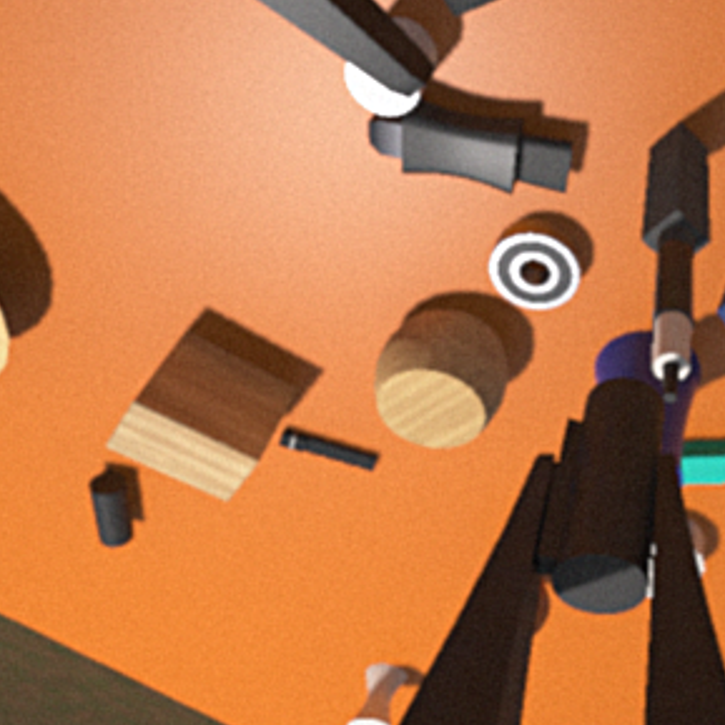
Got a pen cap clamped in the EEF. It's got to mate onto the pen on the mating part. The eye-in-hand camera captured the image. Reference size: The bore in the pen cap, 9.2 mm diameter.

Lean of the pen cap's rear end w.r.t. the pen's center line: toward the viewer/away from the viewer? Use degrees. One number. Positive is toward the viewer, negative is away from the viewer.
+0.4
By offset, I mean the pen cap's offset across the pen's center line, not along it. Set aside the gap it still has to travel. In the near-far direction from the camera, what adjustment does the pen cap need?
Move it farther from the camera.
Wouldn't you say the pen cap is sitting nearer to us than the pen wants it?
Yes
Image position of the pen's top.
(670, 397)
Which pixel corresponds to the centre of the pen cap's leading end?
(625, 406)
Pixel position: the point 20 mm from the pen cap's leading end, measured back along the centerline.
(612, 498)
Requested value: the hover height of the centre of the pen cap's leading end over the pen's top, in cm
2.88
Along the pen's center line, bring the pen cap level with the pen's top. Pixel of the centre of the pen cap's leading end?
(635, 302)
